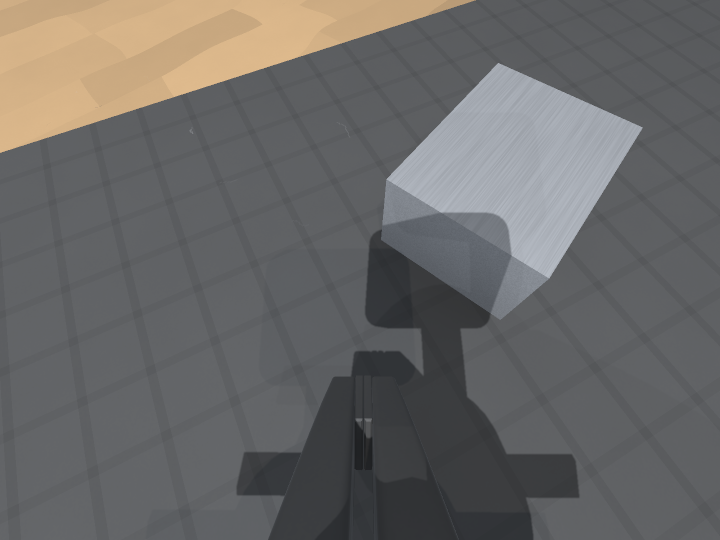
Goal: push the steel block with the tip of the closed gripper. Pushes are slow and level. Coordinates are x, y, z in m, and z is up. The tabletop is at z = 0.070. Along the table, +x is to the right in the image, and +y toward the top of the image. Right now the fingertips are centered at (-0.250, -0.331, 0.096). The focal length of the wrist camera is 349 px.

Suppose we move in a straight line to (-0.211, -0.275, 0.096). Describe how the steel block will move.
It slides along with almost no turn.

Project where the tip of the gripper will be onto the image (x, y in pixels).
(469, 234)

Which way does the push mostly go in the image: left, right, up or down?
up

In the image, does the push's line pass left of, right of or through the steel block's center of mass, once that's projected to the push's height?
Through it
